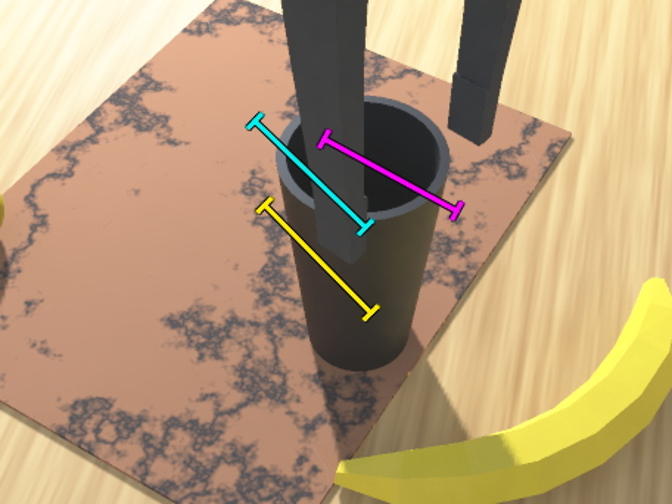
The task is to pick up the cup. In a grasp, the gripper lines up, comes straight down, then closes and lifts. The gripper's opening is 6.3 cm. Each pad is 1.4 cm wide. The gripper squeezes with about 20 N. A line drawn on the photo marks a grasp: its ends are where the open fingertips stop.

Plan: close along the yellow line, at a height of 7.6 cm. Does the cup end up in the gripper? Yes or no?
No
